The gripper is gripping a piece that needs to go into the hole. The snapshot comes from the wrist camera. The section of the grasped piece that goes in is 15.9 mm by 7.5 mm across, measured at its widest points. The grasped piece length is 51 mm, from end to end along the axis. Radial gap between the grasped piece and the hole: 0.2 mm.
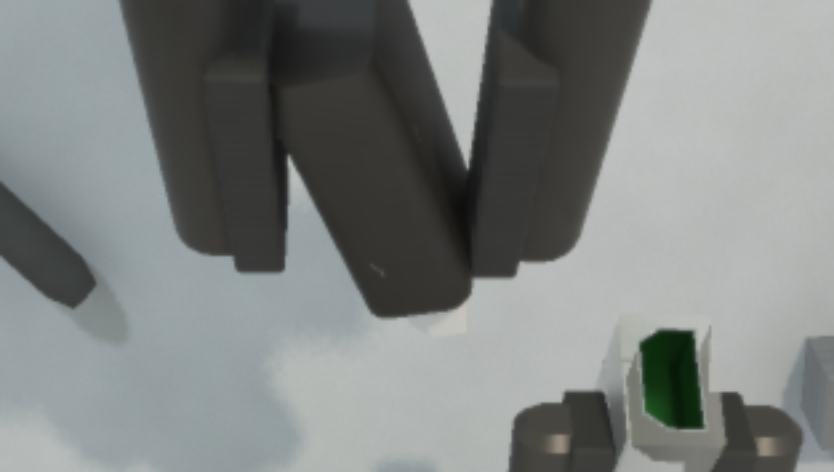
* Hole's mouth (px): [670, 378]
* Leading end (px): [438, 285]
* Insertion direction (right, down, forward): [0.00, 0.49, 0.87]
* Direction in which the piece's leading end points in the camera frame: [0.31, 0.46, 0.83]
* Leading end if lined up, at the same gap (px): [699, 310]
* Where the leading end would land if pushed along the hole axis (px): [429, 355]
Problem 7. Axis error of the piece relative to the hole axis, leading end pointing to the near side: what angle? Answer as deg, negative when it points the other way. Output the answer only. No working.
-6
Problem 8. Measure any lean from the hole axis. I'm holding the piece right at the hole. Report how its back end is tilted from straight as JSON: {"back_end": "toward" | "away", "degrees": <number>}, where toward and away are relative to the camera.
{"back_end": "toward", "degrees": 6}
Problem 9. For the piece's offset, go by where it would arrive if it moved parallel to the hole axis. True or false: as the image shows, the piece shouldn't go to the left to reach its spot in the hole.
True
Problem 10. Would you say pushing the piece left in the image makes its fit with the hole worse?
Yes
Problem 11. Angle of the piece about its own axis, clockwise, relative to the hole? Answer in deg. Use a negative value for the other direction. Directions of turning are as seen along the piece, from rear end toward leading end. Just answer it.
0
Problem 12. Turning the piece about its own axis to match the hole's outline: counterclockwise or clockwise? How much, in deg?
0°
